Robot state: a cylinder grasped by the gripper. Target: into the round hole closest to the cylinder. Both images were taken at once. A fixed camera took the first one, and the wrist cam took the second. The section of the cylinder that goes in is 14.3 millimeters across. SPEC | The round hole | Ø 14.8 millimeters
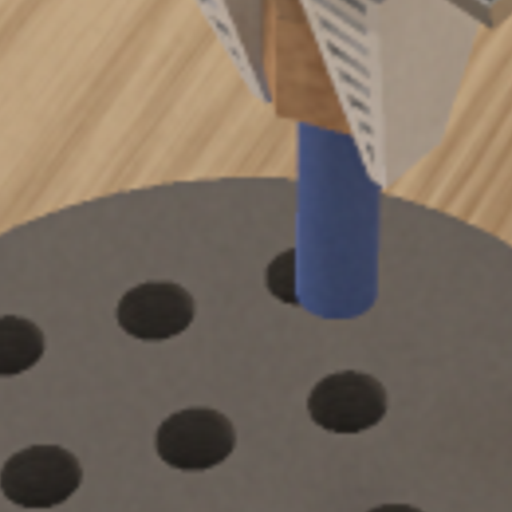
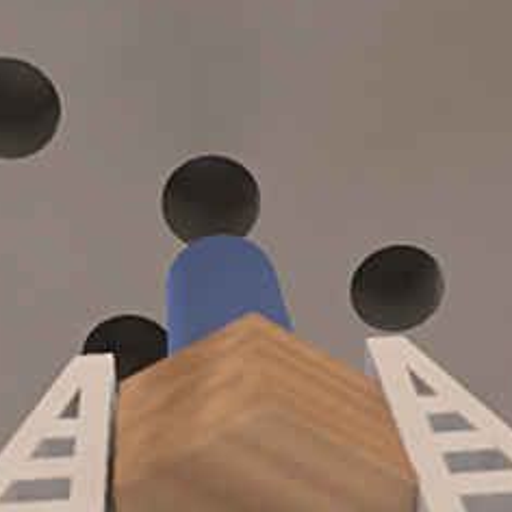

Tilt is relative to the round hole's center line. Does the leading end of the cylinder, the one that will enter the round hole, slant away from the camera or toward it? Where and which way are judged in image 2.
away

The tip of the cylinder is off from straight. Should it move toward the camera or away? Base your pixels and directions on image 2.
toward
